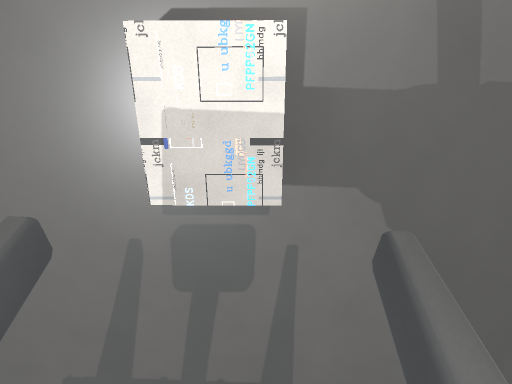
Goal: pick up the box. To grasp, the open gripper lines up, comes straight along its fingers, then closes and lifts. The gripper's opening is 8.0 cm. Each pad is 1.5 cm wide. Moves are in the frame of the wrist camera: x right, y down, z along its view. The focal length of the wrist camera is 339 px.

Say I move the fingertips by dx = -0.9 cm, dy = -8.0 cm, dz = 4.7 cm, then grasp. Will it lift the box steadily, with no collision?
Yes.

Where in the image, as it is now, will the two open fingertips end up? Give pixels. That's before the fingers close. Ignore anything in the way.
(99, 8) and (309, 17)

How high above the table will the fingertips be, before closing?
3.1 cm
